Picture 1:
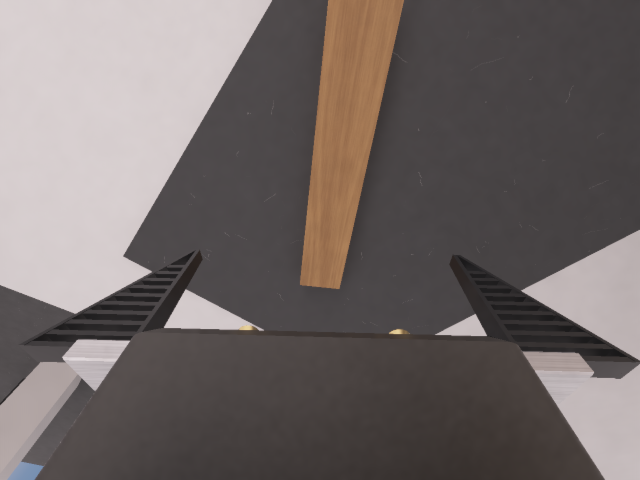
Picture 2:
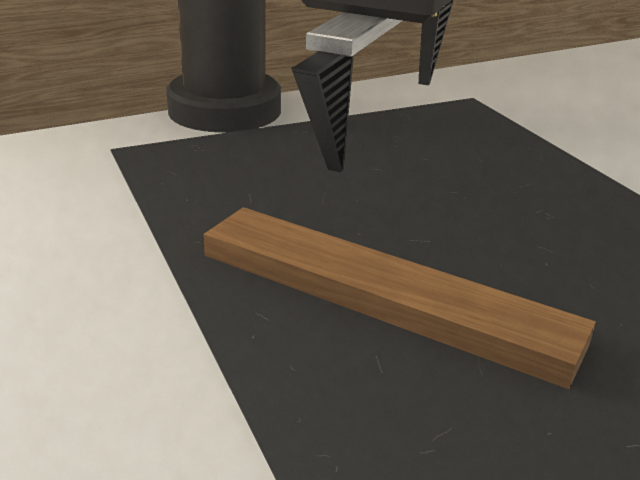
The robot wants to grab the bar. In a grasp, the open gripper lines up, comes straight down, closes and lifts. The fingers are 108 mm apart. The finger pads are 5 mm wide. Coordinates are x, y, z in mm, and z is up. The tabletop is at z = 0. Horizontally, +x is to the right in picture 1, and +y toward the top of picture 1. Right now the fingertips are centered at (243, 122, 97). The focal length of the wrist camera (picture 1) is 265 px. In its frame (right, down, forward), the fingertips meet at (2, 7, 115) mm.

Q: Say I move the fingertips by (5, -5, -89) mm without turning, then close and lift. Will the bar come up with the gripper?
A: Yes
